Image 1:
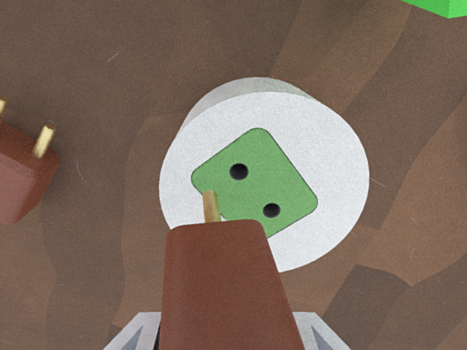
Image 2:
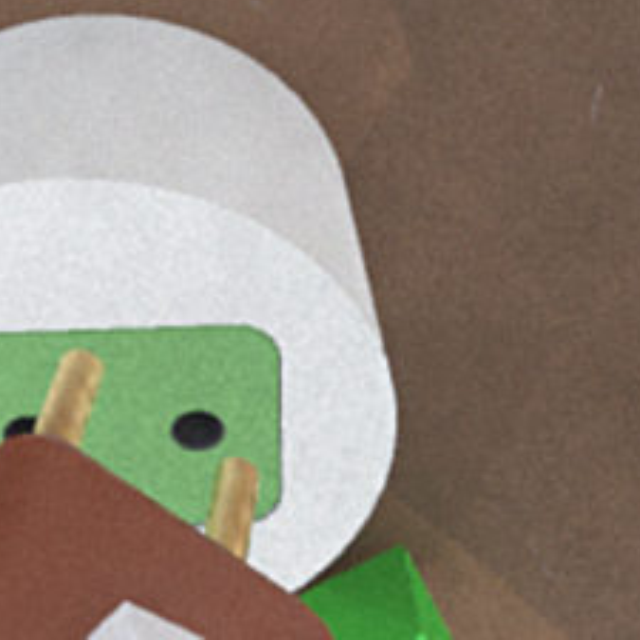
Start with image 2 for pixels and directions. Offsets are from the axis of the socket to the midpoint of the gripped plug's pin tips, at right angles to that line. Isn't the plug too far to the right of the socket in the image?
Yes

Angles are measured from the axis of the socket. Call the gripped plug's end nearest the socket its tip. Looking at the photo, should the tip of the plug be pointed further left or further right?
It should be pointed further left.

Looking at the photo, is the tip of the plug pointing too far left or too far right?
It's pointing too far right.

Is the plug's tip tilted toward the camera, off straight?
Yes.

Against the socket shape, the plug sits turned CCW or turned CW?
CW

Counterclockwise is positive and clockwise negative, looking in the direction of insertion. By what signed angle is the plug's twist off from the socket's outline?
-38°

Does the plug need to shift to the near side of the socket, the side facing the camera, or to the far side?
far

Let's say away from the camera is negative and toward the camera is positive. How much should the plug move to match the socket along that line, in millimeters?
-14.4 mm
